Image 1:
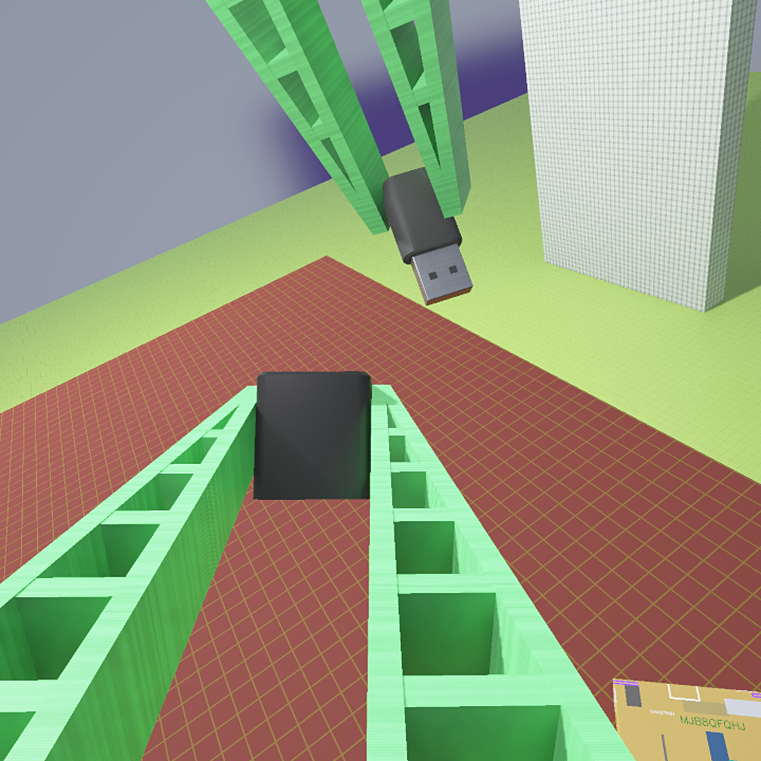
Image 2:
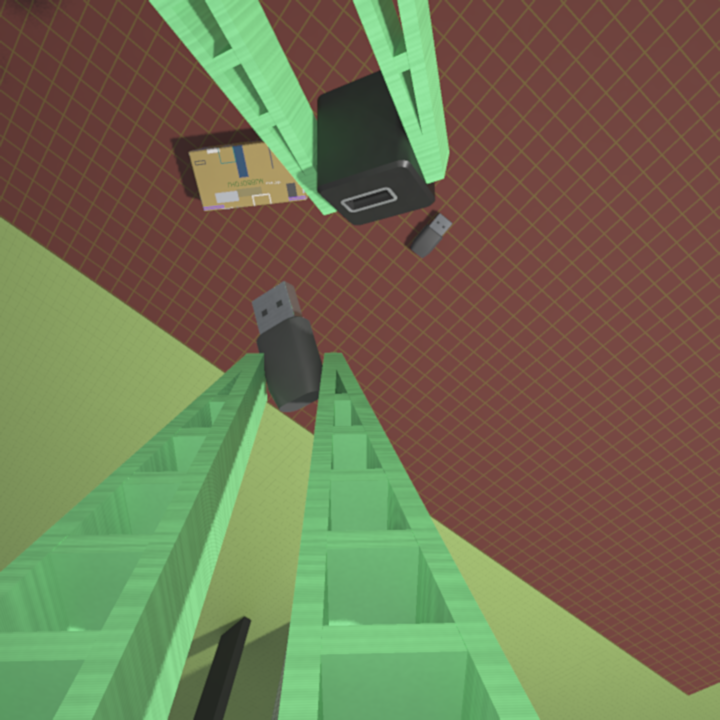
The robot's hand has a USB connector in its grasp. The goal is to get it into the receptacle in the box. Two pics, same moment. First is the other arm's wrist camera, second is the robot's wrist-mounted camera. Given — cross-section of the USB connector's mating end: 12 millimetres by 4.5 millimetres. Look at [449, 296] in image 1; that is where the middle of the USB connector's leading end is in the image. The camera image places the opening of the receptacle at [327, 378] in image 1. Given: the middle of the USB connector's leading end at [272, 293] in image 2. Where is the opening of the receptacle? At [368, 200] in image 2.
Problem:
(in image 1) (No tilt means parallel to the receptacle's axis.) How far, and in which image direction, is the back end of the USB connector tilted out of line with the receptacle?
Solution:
18.4° to the left
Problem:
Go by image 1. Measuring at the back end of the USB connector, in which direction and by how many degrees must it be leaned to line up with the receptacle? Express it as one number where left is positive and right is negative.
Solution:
-18.4°
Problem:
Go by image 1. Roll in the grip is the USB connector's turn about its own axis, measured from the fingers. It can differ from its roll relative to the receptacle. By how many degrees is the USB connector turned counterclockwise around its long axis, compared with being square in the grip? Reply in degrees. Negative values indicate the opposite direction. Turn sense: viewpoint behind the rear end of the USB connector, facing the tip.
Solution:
31.9
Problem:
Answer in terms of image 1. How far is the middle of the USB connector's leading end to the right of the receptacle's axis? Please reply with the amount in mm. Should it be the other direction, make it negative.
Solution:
30.2
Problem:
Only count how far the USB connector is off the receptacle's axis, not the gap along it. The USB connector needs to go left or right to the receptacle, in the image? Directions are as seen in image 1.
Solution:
Left
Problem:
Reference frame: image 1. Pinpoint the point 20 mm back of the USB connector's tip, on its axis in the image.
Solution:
[423, 224]
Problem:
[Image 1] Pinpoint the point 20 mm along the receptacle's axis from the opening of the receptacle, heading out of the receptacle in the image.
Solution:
[328, 299]
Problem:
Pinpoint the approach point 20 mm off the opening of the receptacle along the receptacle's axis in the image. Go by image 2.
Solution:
[370, 270]
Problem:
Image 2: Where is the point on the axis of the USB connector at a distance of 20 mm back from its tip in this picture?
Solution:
[289, 356]
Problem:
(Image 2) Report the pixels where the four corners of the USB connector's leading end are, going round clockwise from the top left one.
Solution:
[251, 301], [284, 280], [294, 285], [261, 306]
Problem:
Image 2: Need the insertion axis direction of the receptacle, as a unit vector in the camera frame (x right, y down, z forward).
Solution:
[-0.01, -0.97, 0.25]
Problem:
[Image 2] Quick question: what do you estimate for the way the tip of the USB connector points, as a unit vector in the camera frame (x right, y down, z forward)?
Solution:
[-0.29, -0.88, 0.38]
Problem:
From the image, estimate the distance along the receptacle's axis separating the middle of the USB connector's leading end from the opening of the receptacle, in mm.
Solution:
20.4
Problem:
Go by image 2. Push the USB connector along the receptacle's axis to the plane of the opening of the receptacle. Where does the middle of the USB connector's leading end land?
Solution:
[274, 227]
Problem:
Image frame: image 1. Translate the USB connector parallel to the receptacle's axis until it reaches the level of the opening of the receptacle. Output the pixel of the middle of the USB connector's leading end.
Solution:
[451, 377]
